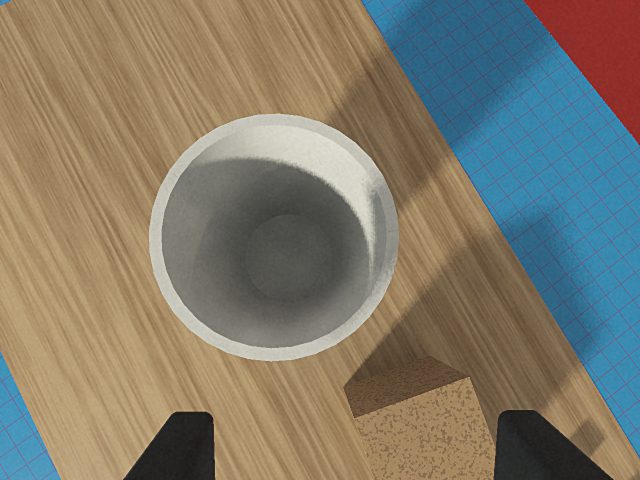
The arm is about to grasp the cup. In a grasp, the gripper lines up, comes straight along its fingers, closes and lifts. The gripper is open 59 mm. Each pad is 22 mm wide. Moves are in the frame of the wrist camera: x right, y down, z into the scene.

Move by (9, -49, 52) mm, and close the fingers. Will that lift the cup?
Yes.

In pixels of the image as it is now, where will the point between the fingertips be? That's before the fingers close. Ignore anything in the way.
(371, 230)

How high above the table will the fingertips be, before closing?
73 mm
